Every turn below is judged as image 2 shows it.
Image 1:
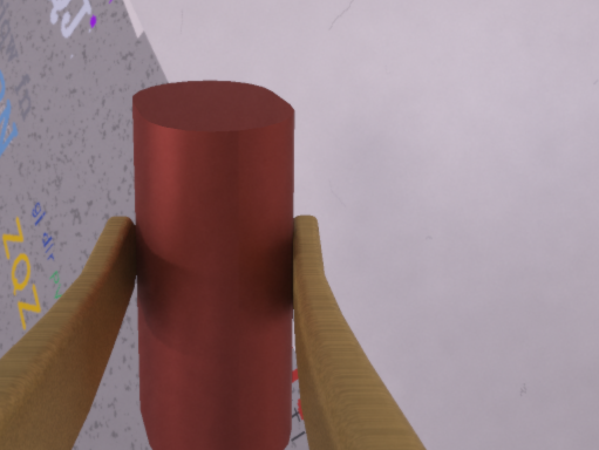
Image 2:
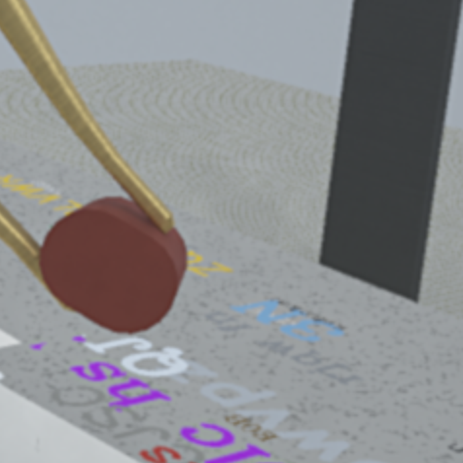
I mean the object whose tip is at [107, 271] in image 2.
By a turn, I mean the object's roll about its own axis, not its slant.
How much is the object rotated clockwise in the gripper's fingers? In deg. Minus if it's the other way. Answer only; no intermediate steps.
-18
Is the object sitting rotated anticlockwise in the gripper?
Yes
